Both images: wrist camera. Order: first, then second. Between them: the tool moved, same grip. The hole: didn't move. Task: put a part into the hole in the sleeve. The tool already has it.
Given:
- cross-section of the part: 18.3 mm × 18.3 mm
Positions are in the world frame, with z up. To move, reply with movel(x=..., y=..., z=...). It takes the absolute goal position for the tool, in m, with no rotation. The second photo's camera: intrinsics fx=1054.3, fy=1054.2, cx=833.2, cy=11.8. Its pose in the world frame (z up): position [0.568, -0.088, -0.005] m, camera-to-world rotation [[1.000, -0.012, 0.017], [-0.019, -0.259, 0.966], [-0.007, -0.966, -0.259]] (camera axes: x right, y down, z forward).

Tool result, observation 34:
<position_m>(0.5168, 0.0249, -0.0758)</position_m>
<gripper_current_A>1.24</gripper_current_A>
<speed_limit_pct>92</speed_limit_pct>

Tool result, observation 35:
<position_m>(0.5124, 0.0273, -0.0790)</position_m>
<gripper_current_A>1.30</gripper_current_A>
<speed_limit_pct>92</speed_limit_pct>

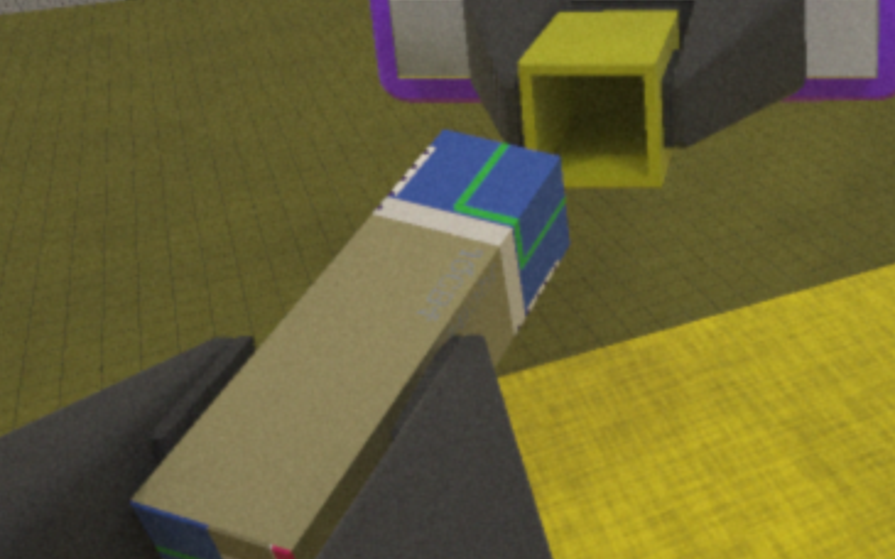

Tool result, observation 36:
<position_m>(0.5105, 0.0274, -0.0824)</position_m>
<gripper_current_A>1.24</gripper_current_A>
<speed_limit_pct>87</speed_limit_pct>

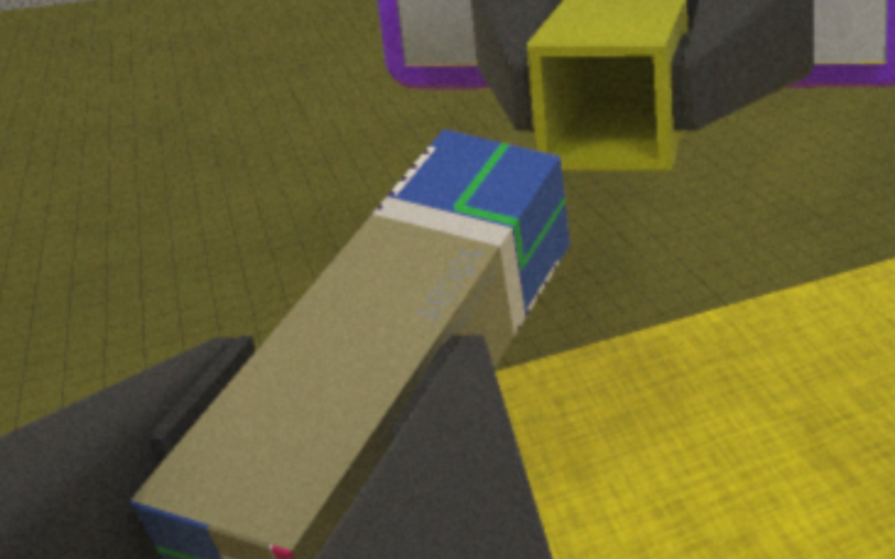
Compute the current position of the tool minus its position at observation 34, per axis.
(-0.0063, 0.0025, -0.0066)
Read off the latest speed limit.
87%
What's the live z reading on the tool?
-0.0824 m
